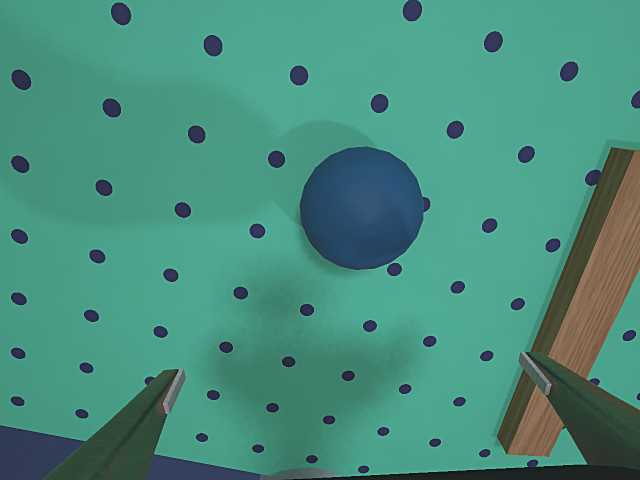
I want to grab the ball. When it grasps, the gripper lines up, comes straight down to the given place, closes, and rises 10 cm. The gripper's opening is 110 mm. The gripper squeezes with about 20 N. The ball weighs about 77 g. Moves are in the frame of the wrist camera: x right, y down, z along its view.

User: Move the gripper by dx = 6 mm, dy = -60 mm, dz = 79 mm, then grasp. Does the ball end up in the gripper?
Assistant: Yes
